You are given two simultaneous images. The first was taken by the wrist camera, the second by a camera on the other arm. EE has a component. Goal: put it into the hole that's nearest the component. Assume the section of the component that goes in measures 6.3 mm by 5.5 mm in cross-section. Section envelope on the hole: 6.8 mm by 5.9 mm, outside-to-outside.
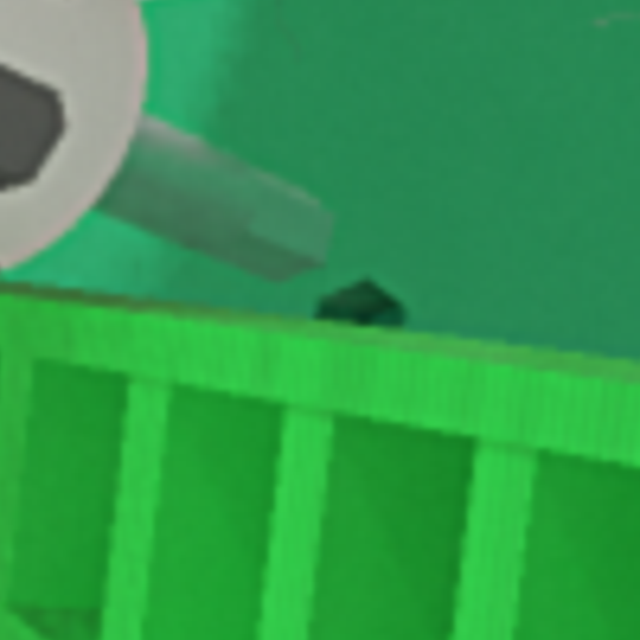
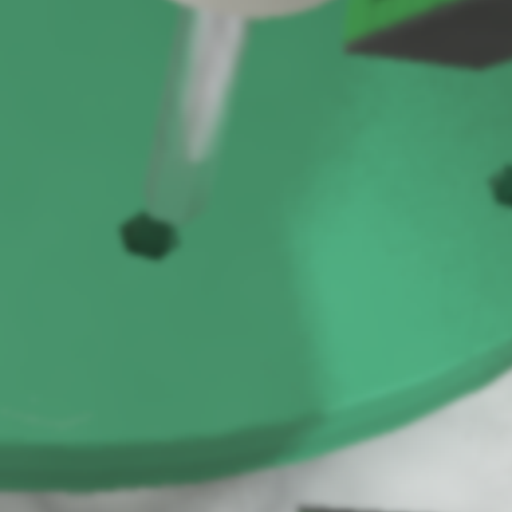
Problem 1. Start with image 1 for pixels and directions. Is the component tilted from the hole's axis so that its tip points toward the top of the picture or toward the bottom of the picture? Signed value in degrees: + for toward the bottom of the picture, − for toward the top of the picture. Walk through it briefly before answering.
Tip at (290, 236)
30 mm back along its center line: (23, 121)
If it were straight, that would be at (16, 145)
The difference has a component of 25.0 px toward the top of the picture
At about 18.12 px/mm, that's 25.0 / 18.12 = 1.4 mm
Its back end leans asin(1.4 / 30) = 3° that way, so its tip points toward the bottom of the picture
=> +3

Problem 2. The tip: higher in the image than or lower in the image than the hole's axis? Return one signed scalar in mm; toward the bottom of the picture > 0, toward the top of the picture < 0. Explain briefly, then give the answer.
Tip at (290, 236), hole at (357, 328)
Gap along the axis ≈ 10.1 mm
Pushed straight in, it lands at (369, 263)
Its miss has a component of 66.4 px toward the top of the picture
Scale that way ≈ 15.5 px/mm
Offset = 66.4 / 15.5 = 4.3 mm
=> -4.3

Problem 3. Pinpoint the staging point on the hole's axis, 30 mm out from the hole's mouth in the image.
(102, 251)

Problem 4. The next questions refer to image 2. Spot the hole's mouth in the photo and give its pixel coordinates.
(149, 236)

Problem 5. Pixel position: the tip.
(174, 203)

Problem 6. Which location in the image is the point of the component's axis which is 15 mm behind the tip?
(198, 96)

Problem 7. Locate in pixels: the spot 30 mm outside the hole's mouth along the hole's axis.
(192, 14)

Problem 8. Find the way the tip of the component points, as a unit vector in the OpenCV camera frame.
[-0.02, 0.47, 0.88]

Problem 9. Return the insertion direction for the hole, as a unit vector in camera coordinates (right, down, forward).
[-0.01, 0.51, 0.86]

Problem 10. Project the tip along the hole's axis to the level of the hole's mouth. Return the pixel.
(160, 269)
